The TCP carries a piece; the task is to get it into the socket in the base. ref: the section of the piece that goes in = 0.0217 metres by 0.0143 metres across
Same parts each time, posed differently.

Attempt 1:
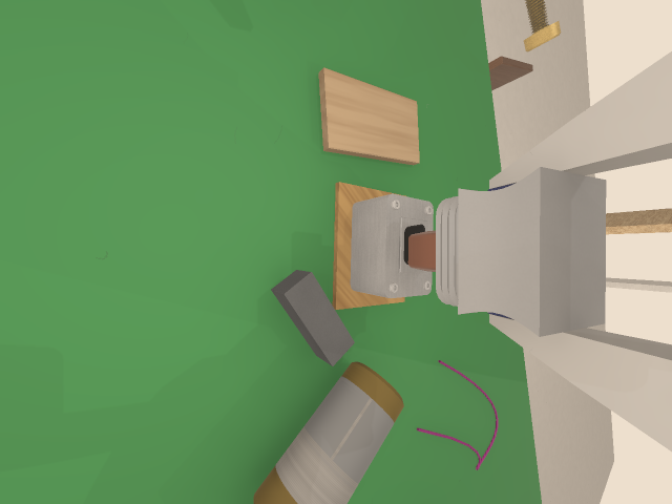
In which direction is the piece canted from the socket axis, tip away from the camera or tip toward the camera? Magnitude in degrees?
Away, 11°
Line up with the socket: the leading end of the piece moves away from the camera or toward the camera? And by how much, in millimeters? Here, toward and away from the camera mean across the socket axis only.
Toward, 1 mm
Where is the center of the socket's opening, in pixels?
[414, 245]
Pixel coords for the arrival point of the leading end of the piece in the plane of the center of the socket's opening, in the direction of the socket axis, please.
[416, 251]

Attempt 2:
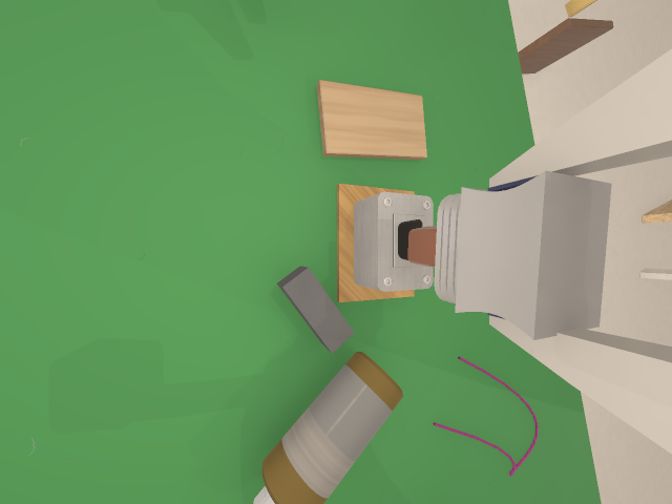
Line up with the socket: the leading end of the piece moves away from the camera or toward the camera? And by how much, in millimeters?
Toward, 1 mm
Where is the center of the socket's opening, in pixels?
[410, 240]
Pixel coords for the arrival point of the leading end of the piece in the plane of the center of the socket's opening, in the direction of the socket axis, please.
[412, 246]

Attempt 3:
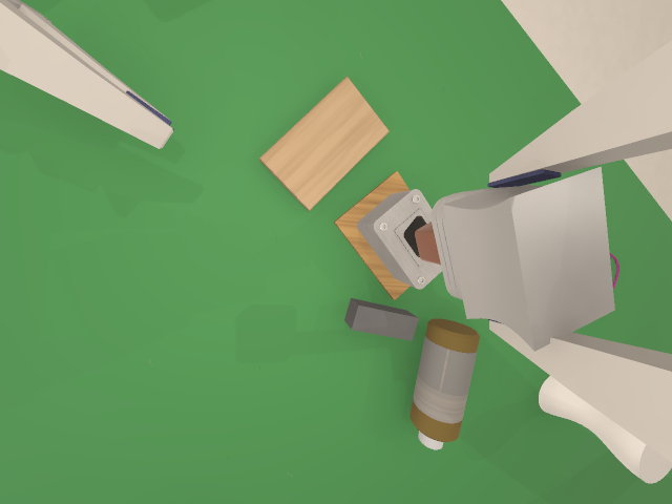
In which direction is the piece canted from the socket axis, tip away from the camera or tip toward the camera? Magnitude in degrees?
0°
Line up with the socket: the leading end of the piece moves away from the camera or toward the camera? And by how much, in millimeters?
Away, 5 mm
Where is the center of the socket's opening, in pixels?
[420, 238]
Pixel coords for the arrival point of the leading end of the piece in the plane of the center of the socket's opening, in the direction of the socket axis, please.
[412, 240]

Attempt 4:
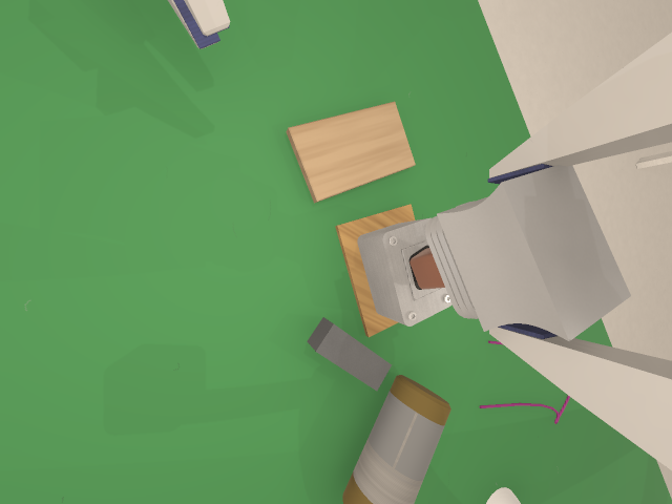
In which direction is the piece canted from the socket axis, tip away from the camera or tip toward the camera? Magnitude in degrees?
Away, 5°
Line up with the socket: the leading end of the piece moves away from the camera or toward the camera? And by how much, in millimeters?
Away, 2 mm
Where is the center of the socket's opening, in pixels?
[424, 269]
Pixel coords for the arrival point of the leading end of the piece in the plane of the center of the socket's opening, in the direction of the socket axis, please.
[420, 270]

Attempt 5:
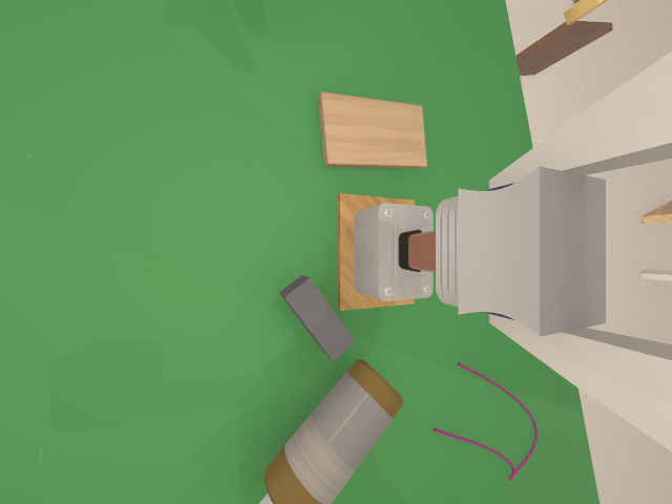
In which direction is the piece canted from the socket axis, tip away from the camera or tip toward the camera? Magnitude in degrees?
0°
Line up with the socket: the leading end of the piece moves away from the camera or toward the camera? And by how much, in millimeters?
0 mm
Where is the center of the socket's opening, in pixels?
[410, 250]
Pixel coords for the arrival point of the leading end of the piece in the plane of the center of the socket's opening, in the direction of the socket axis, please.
[410, 251]

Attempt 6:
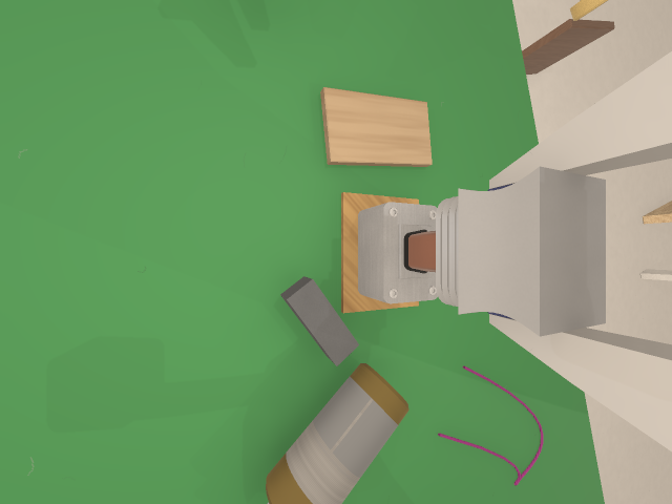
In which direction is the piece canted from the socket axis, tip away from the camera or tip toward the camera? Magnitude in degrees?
0°
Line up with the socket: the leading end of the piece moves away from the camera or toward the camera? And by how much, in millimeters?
0 mm
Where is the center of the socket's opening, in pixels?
[416, 251]
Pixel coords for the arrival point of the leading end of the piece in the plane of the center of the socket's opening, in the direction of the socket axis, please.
[416, 251]

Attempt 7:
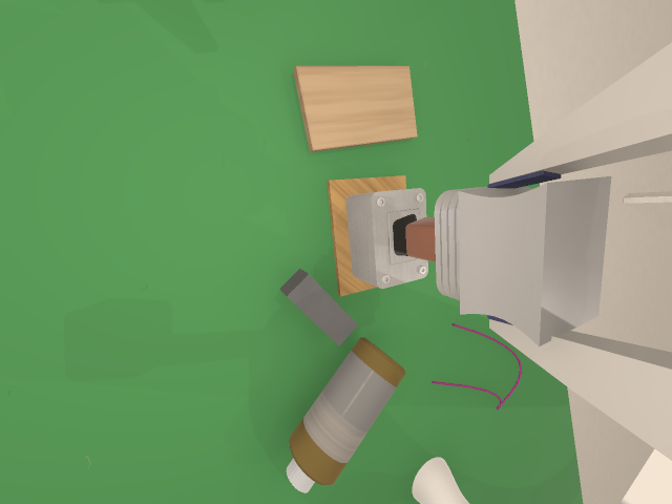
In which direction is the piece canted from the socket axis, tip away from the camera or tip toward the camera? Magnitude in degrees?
0°
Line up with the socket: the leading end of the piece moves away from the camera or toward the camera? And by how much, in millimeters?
0 mm
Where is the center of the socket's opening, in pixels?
[405, 236]
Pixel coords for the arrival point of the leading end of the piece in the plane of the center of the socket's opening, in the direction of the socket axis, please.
[405, 237]

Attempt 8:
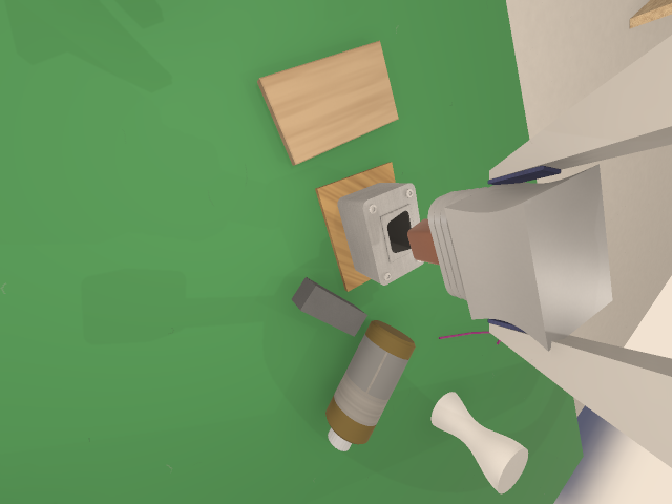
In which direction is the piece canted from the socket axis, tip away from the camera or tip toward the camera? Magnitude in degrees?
Away, 8°
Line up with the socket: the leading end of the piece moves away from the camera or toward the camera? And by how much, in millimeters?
Toward, 1 mm
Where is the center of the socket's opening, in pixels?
[400, 233]
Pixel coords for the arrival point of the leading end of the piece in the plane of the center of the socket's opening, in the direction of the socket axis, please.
[401, 236]
